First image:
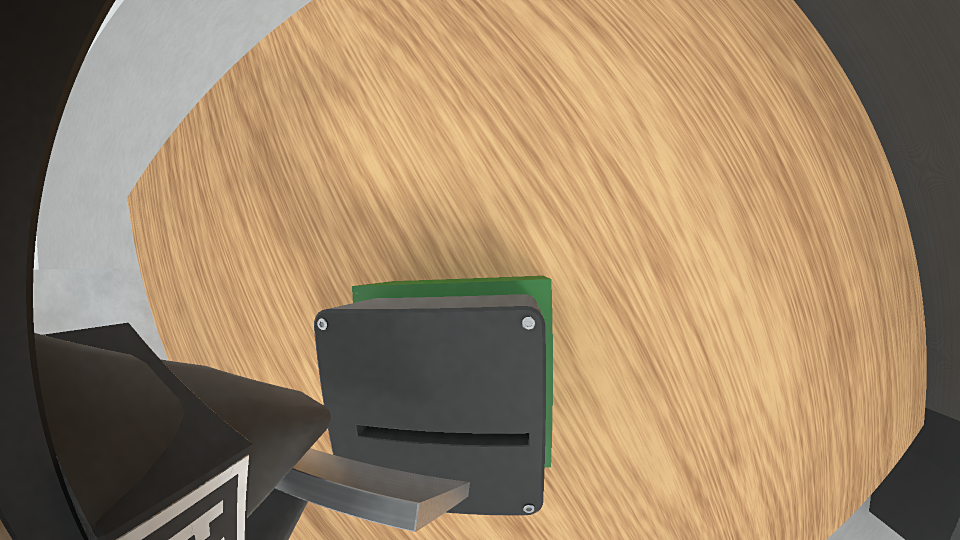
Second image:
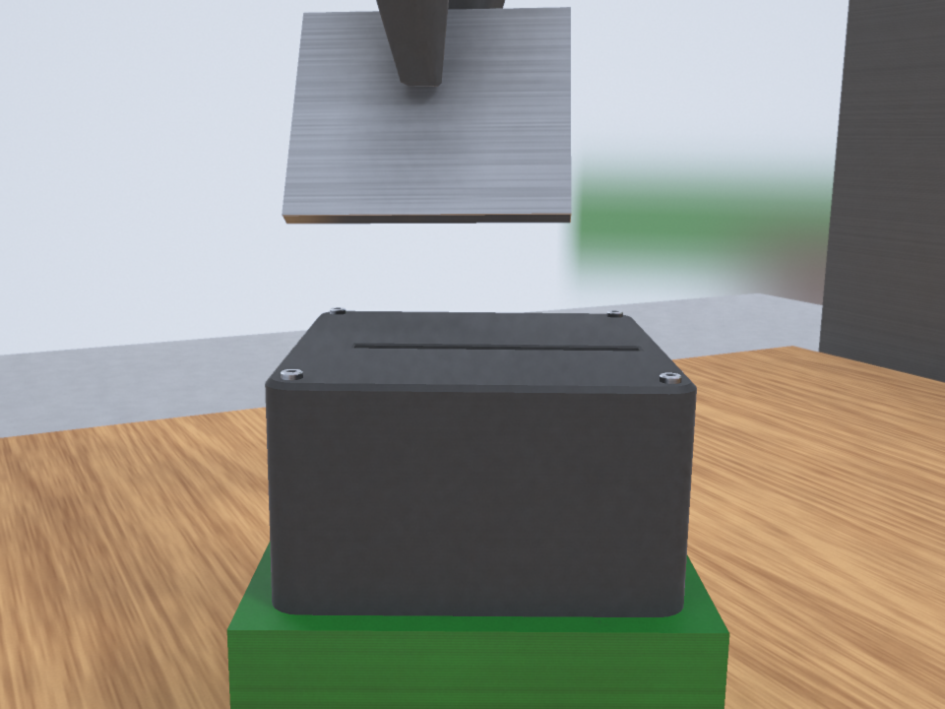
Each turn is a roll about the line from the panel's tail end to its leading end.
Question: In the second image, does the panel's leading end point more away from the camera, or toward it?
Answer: Toward
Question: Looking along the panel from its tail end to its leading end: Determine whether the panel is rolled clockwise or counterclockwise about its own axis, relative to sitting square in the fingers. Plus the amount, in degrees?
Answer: 23.2° counterclockwise
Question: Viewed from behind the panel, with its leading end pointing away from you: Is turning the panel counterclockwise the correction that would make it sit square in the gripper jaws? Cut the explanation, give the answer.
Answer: No
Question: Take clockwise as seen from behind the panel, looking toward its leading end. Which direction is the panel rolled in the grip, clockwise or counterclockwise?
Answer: Counterclockwise
